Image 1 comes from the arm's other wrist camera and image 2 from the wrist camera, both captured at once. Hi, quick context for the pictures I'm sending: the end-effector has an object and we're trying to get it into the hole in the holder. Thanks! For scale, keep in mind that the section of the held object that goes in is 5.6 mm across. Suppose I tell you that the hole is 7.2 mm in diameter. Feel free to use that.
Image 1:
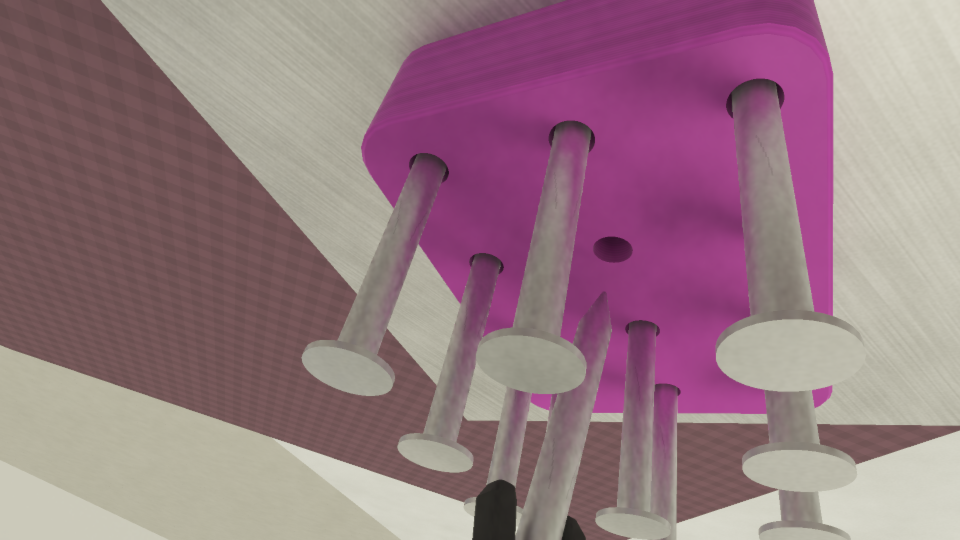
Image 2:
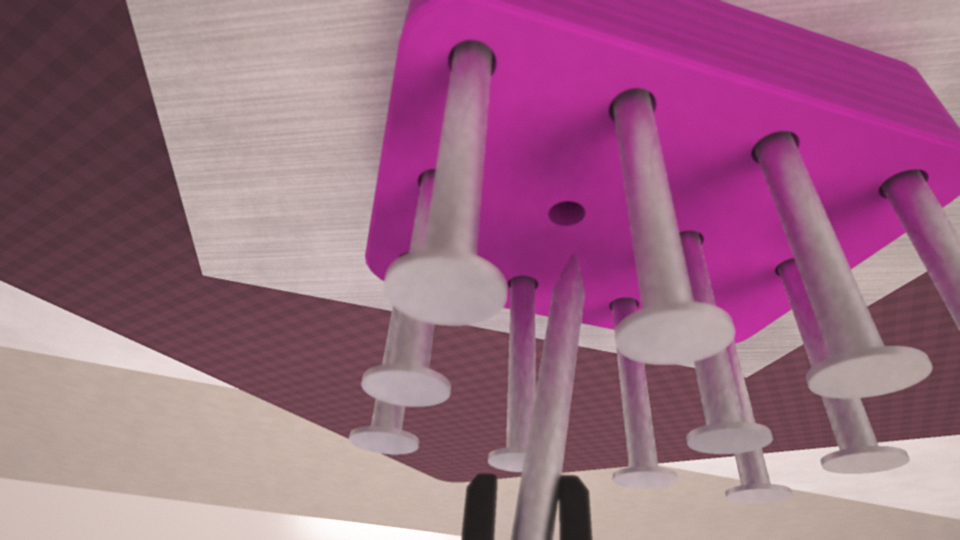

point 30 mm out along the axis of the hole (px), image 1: x=598, y=396
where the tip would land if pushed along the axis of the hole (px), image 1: x=608, y=256
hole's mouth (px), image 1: x=612, y=249
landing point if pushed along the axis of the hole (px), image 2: x=572, y=220
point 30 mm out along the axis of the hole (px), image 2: x=573, y=353
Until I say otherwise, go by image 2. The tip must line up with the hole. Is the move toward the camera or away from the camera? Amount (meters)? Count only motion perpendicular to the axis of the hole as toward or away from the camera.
toward, 0.0019 m
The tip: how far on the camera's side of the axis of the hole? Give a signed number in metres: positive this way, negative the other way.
-0.0019
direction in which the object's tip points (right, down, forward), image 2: [0.22, -0.81, 0.55]
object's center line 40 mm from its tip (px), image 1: x=547, y=503
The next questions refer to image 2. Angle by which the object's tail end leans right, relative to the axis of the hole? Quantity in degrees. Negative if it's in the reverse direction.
-9
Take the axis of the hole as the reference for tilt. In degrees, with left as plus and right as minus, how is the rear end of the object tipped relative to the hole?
+9°
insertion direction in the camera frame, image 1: [0.21, -0.76, 0.61]
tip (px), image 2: x=574, y=254
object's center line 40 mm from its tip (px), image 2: x=541, y=473
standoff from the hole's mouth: 0.0085 m
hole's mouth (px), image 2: x=566, y=213
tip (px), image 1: x=604, y=293
